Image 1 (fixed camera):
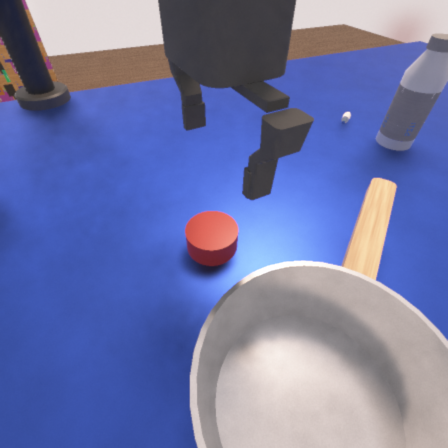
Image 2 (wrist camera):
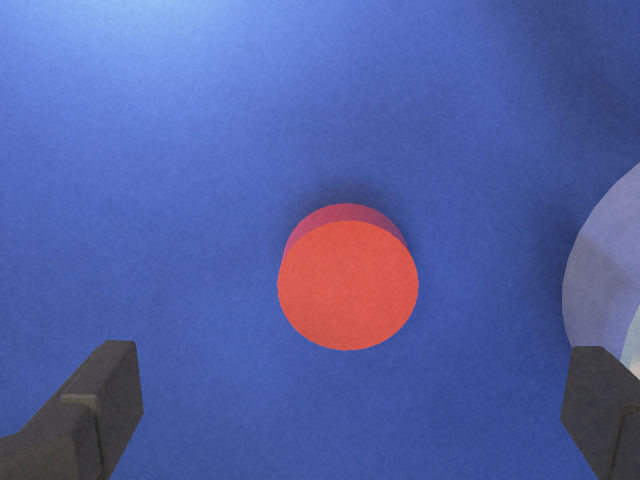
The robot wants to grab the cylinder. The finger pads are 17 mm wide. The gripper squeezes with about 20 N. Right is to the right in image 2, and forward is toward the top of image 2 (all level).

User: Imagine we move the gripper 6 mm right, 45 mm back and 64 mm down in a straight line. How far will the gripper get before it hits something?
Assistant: All the way
